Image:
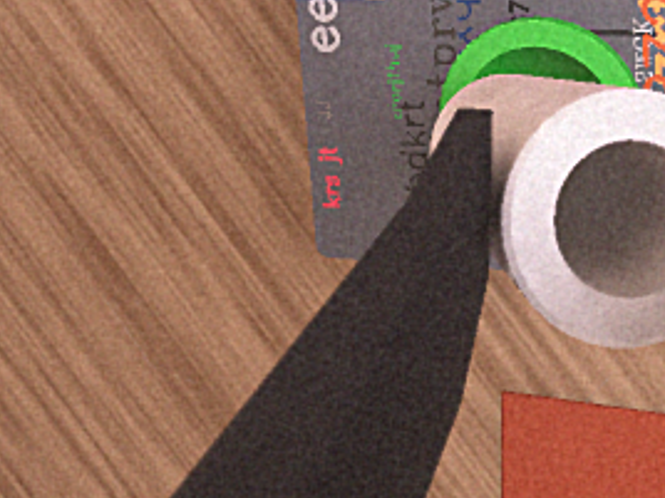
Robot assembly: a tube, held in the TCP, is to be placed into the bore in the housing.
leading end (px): (506, 150)
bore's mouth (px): (538, 122)
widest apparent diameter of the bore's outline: 157 px
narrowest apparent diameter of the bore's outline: 144 px
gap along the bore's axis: 16.7 mm
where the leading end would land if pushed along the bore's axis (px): (528, 123)
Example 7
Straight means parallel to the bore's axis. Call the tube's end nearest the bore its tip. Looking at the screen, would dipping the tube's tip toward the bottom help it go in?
No
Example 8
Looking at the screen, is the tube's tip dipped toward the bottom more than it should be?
Yes
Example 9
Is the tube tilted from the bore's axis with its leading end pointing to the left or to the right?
left
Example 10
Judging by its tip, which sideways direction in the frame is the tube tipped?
Left
